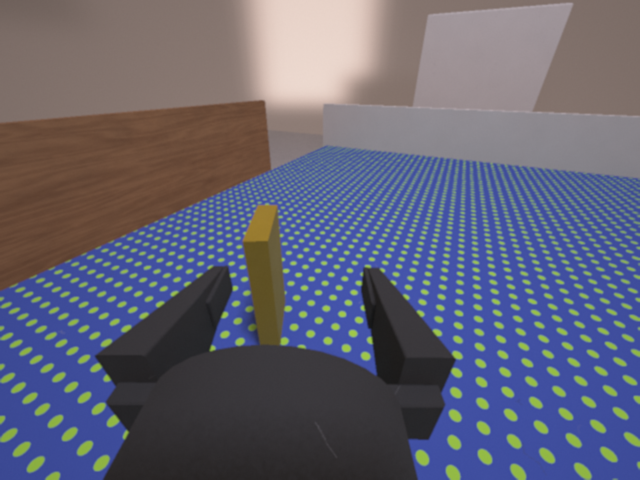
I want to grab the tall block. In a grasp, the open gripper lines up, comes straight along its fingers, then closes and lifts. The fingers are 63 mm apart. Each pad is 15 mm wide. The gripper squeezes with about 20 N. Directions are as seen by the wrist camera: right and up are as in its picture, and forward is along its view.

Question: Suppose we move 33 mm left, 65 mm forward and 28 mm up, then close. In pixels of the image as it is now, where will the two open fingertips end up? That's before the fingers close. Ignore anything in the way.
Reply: (215, 225) and (302, 226)

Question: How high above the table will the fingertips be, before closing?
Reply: 90 mm

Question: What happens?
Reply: It's held firmly, and lifts cleanly.

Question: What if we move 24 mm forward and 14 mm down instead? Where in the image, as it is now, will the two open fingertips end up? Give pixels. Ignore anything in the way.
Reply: (245, 295) and (355, 296)

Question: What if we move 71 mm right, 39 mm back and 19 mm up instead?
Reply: (405, 238) and (594, 239)

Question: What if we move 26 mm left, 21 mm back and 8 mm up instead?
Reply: (148, 263) and (304, 265)

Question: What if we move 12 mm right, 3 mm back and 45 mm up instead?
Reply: (254, 183) and (389, 184)

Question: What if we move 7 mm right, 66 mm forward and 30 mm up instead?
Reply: (271, 223) and (357, 224)

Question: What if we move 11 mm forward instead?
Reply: (238, 274) and (358, 275)

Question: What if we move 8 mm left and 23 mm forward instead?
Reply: (231, 271) and (342, 272)

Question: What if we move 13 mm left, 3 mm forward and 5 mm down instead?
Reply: (207, 285) and (334, 286)
